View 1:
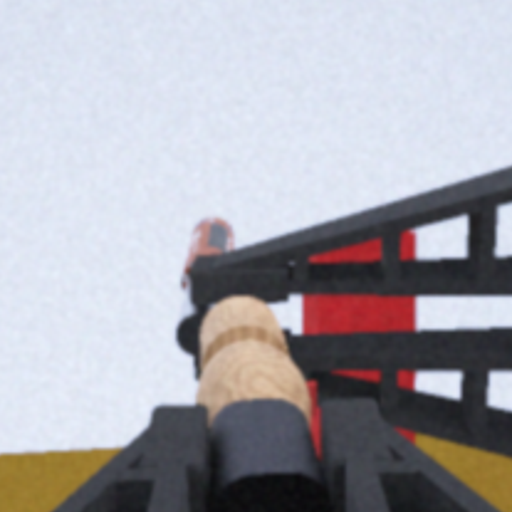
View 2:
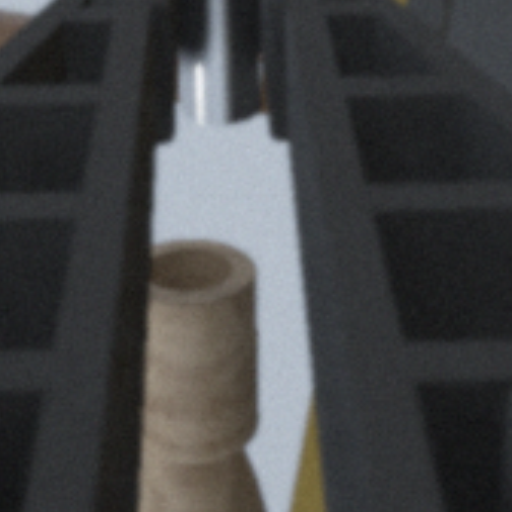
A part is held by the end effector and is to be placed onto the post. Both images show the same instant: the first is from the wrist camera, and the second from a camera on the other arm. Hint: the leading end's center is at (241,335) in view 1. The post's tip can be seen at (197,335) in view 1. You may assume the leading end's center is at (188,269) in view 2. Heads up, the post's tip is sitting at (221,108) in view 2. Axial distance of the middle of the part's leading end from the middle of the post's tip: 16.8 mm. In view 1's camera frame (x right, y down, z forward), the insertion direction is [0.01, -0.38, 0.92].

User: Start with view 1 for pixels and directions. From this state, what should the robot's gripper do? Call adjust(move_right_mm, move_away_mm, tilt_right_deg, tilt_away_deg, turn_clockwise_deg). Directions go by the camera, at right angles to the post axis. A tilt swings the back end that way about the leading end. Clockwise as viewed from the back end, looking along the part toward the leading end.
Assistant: adjust(-9.3, 5.9, -3, 0, 0)
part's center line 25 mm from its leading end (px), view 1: (247,373)
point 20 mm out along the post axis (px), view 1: (193,363)
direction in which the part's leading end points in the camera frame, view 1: [-0.04, -0.38, 0.92]
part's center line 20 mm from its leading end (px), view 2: (193,411)
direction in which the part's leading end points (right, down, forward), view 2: [-0.03, -0.96, -0.29]
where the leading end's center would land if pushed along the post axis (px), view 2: (183,145)
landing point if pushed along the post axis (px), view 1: (241,314)

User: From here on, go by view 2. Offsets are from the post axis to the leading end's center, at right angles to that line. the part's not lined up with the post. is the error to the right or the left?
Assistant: to the left

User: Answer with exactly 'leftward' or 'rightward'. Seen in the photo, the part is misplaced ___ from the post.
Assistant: leftward
